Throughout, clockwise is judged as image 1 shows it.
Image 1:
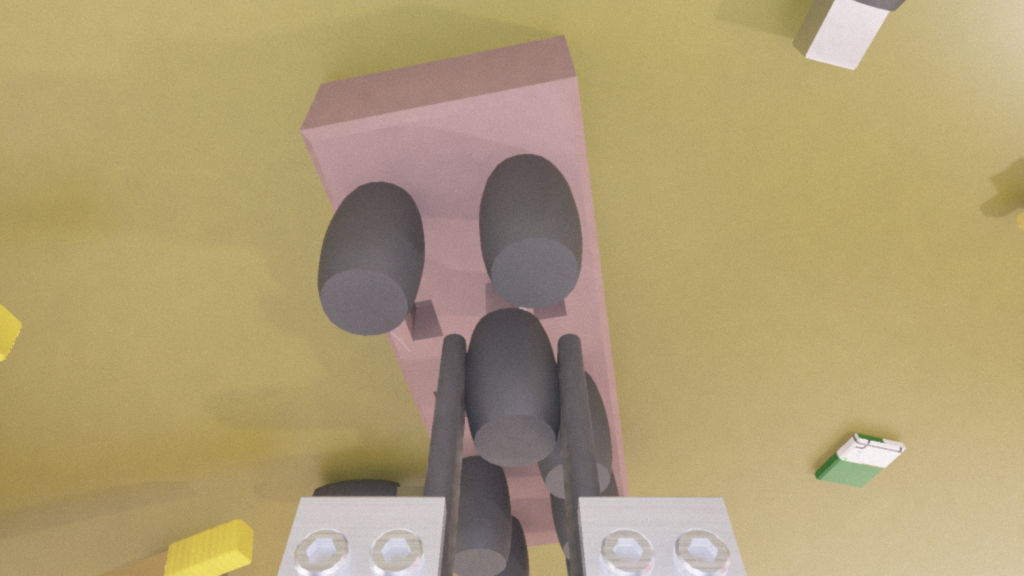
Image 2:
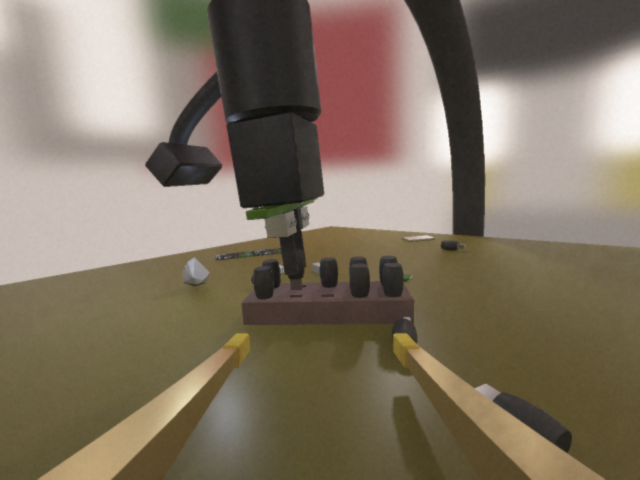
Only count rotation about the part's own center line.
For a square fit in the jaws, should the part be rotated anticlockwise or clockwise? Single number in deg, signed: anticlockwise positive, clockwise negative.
-14
